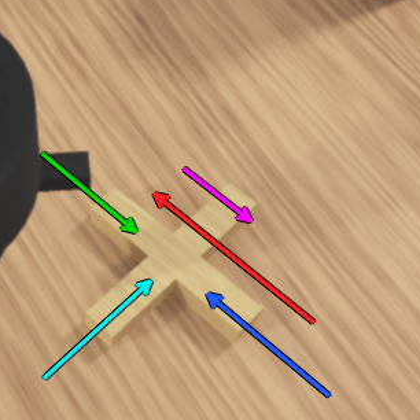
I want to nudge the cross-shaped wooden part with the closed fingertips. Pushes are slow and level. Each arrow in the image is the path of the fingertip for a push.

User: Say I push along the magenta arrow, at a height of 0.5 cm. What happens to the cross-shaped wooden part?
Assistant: It slides, and turns clockwise by about 25° (seen from above).
